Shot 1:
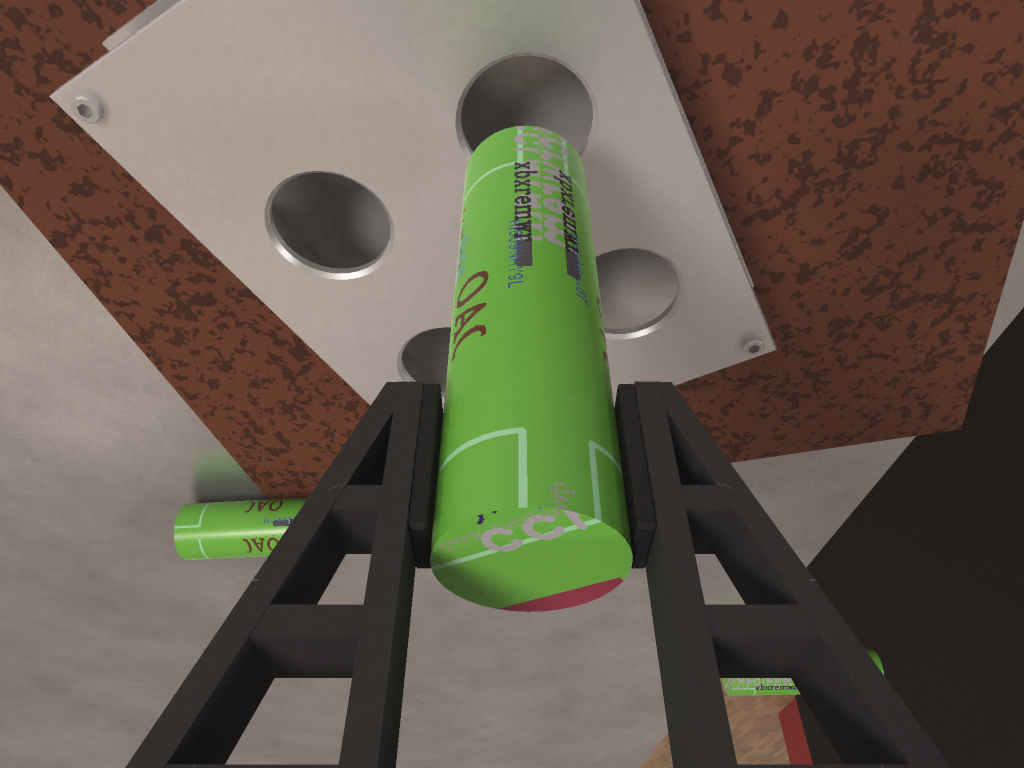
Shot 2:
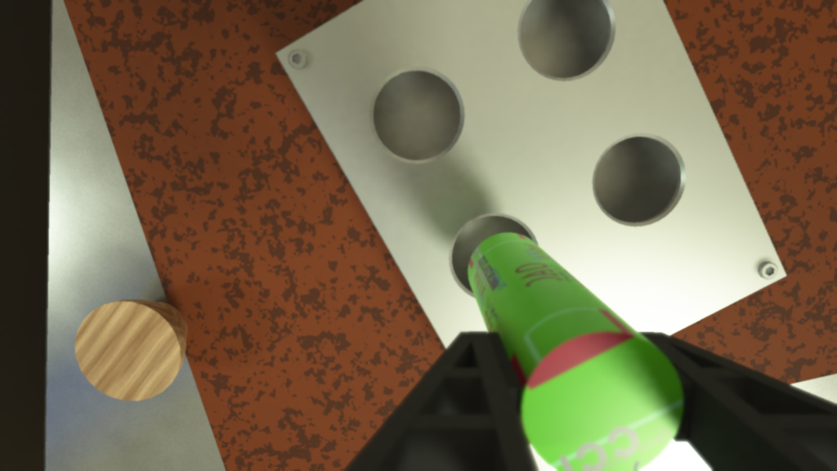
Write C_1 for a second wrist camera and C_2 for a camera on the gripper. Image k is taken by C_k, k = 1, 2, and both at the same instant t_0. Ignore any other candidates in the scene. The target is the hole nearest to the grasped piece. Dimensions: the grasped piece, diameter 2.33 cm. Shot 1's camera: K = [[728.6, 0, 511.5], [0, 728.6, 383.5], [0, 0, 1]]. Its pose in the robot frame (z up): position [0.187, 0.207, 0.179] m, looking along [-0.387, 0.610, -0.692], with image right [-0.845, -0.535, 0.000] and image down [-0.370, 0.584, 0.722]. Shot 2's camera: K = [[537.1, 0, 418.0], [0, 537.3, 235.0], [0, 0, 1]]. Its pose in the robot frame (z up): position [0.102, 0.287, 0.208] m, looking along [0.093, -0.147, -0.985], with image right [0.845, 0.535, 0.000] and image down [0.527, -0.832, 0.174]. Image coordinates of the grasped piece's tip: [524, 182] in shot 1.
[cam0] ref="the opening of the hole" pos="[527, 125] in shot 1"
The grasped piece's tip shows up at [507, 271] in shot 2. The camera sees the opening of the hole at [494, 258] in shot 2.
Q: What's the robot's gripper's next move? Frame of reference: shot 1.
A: It's lined up and straight, so guide it straight in.
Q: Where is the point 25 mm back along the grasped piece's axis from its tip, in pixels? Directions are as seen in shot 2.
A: [523, 294]
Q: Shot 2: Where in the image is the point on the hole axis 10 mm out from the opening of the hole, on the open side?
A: [498, 264]
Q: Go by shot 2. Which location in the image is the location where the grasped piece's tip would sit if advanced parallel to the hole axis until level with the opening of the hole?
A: [496, 255]
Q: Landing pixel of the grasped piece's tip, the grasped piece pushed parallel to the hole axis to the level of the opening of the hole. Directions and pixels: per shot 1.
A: [523, 129]
